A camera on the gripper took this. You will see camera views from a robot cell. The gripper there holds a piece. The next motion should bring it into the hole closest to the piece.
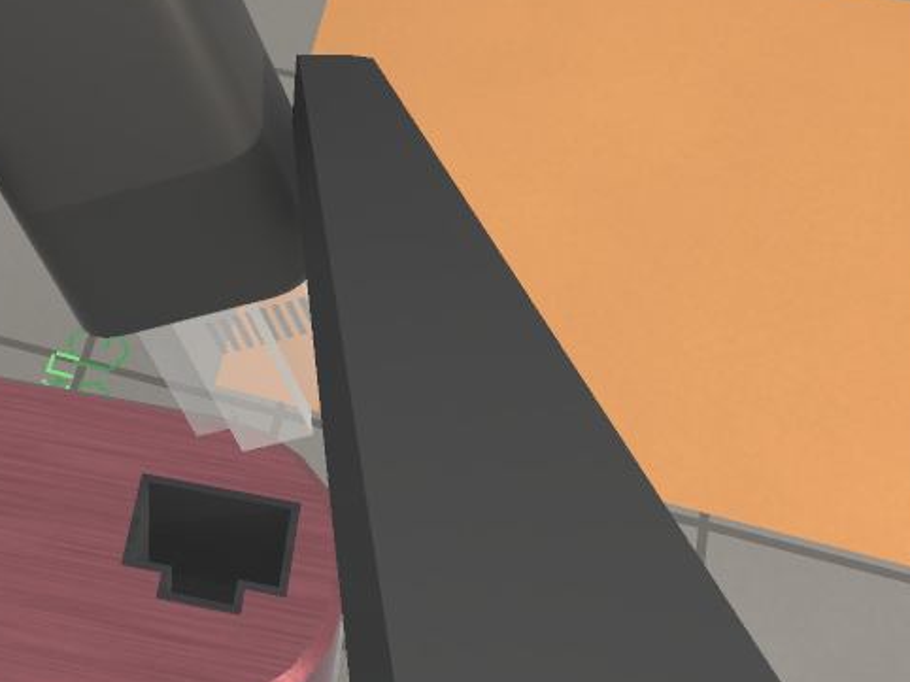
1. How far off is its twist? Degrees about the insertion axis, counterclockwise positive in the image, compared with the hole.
+12

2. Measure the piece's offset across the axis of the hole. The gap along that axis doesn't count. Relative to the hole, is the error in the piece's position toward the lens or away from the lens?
Toward the lens

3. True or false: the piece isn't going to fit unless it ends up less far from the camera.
False

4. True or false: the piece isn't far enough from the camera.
True

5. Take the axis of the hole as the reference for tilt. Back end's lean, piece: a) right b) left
b

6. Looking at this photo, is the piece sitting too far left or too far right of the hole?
It's sitting too far right.

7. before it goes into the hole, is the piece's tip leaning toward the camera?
yes

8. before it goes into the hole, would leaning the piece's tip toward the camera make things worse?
yes
